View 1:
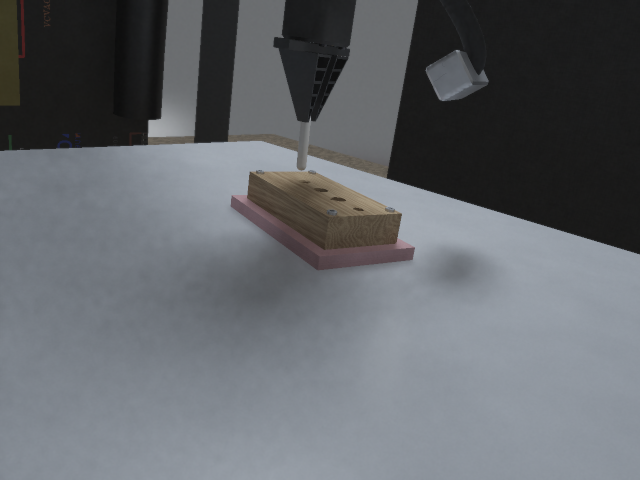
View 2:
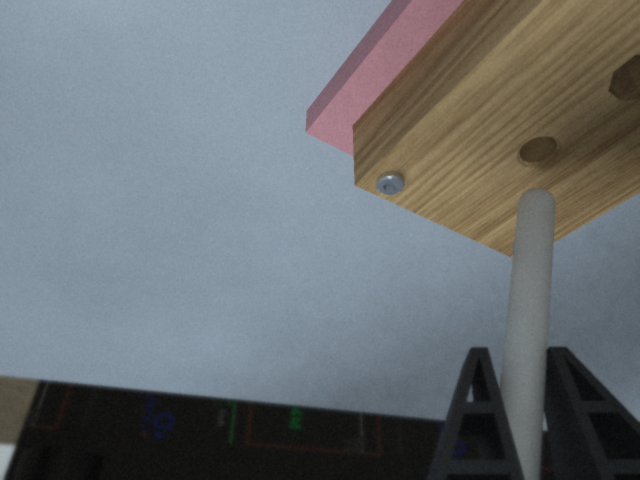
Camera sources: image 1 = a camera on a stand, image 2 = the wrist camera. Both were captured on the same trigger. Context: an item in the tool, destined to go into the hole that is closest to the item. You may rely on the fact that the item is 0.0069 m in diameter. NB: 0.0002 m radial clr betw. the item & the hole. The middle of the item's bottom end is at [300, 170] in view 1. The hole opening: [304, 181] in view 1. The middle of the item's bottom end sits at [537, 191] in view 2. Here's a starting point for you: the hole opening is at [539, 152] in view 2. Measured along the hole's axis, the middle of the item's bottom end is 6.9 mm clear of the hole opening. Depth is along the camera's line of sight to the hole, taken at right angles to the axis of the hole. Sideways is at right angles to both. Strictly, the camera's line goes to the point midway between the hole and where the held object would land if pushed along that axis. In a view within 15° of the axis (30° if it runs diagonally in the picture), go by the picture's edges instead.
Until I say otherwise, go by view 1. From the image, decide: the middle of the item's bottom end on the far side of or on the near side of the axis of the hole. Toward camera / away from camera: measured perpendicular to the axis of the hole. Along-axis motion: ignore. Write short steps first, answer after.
View 1: tip at [300, 170], hole at [304, 181]
View 2: tip at [537, 191], hole at [539, 152]
Let g be the gap along the axis, d the offset away from view 1's camera, and s the offset to the right in view 1
s ≈ -3.4 mm
In view 1 it looks 7.2 mm out along the axis: 0.97 g + 0.23 d = 7.2
In view 2 it looks -2.6 mm across the axis (right is positive): -0.99 d + 0.1 s = -2.6
Solving: g = 6.9 mm, d = 2.3 mm
Answer: Far side
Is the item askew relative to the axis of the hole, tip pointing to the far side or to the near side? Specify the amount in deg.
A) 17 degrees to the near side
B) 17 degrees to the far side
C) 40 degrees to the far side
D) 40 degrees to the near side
A
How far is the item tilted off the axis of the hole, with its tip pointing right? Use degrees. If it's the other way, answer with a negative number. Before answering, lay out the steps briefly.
Tip at [300, 170]
30 mm back along its center line: [305, 127]
If it were straight, that would be at [306, 127]
The difference has a component of 1.5 px left
At about 1.46 px/mm, that's 1.5 / 1.46 = 1.0 mm
Its tail end leans asin(1.0 / 30) = 2° that way, so its tip points right
Answer: 2
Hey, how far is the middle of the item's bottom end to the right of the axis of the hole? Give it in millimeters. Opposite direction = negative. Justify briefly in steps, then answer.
Tip at [300, 170], hole at [304, 181]
Gap along the axis ≈ 6.9 mm
Pushed straight in, it lands at [299, 180]
Its miss has a component of 4.9 px left
Scale that way ≈ 1.44 px/mm
Offset = 4.9 / 1.44 = 3.4 mm
Answer: -3.4
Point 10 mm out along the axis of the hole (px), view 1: [306, 167]
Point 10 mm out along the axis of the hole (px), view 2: [552, 189]
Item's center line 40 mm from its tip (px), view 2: [522, 389]
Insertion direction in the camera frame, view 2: [0.00, -0.79, 0.61]
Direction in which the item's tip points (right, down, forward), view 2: [0.26, -0.85, 0.46]
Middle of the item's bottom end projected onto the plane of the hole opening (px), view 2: [529, 166]
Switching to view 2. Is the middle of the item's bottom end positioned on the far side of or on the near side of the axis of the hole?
Far side
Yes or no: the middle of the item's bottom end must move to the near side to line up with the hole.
Yes
